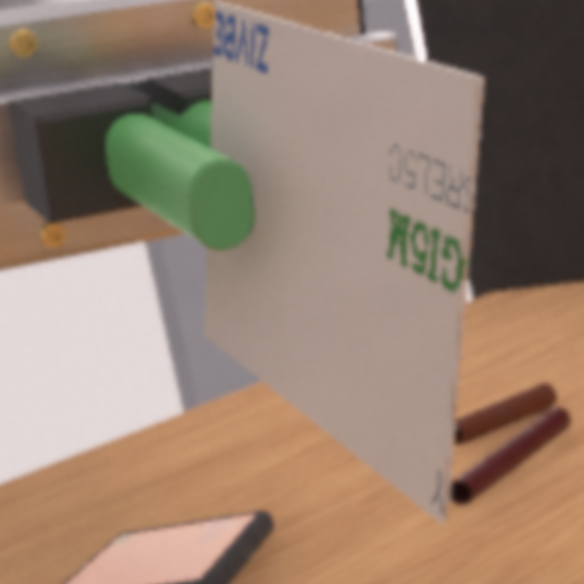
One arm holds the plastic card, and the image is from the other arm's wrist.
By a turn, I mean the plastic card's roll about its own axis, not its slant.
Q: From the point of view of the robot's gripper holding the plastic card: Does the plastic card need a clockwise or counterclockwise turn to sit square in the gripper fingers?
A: clockwise

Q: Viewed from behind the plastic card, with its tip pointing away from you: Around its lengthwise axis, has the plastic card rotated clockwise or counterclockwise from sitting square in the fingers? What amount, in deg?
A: counterclockwise, 9°

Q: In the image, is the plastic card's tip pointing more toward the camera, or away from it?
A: toward
